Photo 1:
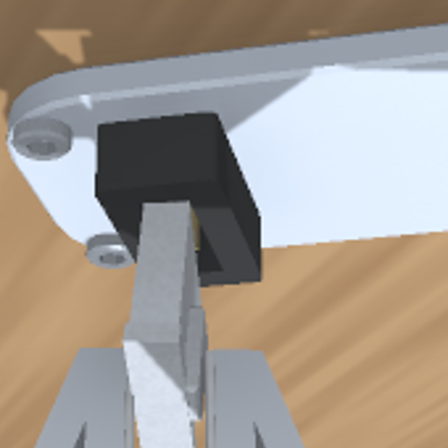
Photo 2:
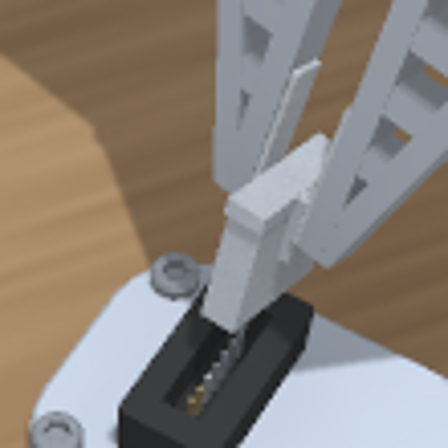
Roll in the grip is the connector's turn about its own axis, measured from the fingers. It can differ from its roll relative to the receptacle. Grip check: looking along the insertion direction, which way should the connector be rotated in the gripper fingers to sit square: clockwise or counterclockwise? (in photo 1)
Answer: Clockwise

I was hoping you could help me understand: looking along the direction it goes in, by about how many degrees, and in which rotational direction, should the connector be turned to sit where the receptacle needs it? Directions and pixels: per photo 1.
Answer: 8° counterclockwise

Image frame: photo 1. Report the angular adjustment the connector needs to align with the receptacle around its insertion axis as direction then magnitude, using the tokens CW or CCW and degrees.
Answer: CCW 8

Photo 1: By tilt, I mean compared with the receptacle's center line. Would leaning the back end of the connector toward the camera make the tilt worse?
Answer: Yes

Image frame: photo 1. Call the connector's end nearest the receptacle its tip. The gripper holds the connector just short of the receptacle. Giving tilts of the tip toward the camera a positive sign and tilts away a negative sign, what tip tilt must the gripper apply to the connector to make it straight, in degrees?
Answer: +15°

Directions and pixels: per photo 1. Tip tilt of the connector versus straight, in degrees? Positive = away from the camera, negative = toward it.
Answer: +15°

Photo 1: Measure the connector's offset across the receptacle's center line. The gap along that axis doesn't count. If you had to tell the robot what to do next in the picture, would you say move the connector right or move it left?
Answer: I'd say move it right.

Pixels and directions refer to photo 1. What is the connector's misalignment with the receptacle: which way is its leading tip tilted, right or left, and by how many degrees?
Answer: Right, 4 degrees

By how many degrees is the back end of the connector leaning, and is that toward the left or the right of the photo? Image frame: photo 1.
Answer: 4°, toward the left.

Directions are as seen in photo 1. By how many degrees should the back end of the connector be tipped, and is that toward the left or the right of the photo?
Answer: 4°, toward the right.

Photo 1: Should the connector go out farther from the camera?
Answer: Yes
